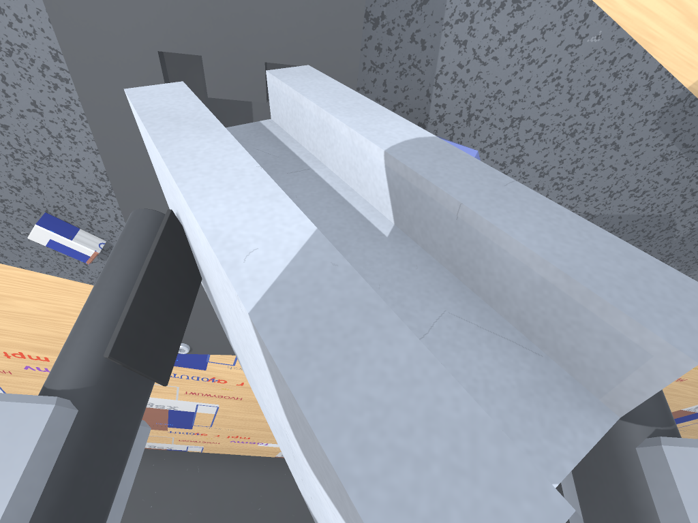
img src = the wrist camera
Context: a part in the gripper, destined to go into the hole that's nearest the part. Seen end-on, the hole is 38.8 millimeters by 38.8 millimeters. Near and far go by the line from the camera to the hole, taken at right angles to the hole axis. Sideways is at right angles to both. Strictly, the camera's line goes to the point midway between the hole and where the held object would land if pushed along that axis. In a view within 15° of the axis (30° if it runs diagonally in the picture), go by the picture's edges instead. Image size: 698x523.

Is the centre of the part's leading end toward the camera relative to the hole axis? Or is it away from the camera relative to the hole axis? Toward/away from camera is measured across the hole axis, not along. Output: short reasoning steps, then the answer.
Tip at (242, 160), hole at (240, 131)
Gap along the axis ≈ 25.3 mm
Pushed straight in, it lands at (259, 125)
Its miss has a component of 15.3 px toward the camera
Scale that way ≈ 3.12 px/mm
Offset = 15.3 / 3.12 = 4.9 mm
Answer: Toward
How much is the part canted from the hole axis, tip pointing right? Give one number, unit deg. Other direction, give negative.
-28
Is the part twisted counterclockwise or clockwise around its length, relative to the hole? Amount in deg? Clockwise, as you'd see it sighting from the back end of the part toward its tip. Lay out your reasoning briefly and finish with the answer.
Across its tip, its midline runs from (158, 180) to (310, 144)
Matched to the hole, that would run from (156, 174) to (310, 149)
So it's rolled about 4° counterclockwise
Answer: 4° counterclockwise
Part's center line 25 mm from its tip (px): (288, 214)
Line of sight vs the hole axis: 24°
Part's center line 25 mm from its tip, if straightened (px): (214, 216)
